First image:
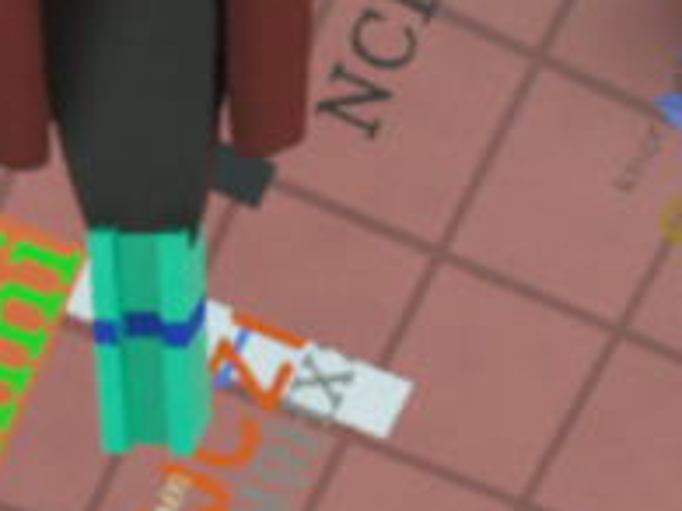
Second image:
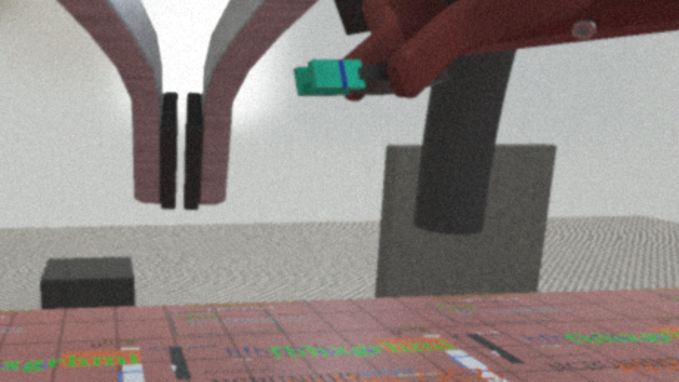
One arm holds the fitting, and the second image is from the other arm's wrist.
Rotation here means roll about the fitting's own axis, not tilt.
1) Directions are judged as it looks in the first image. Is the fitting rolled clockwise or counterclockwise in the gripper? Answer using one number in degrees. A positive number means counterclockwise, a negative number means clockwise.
-14.3
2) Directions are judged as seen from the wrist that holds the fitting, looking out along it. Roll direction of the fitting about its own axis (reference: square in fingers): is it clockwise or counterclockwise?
Clockwise
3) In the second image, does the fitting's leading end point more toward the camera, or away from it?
Toward
